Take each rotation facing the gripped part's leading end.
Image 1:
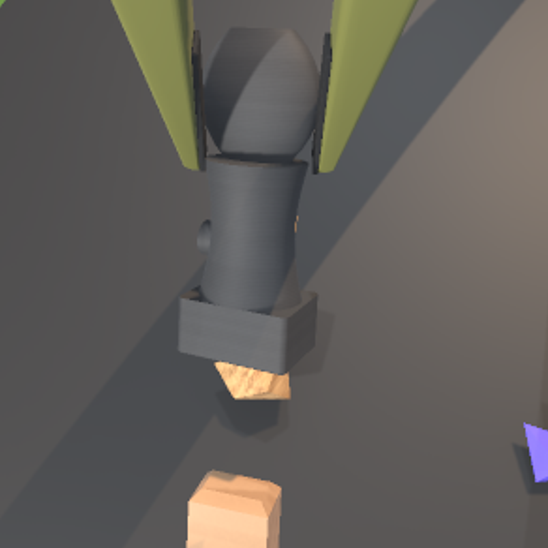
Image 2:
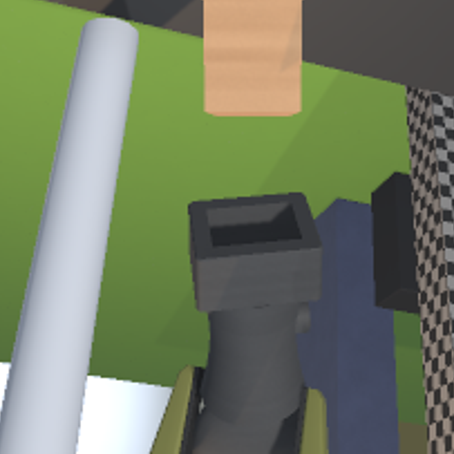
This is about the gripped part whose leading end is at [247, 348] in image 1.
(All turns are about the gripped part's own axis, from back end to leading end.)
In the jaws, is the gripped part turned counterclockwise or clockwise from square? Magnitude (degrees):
counterclockwise, 24°
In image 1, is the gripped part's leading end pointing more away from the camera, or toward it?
away
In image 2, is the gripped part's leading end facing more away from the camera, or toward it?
toward
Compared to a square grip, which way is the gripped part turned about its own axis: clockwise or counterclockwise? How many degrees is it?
counterclockwise, 24°
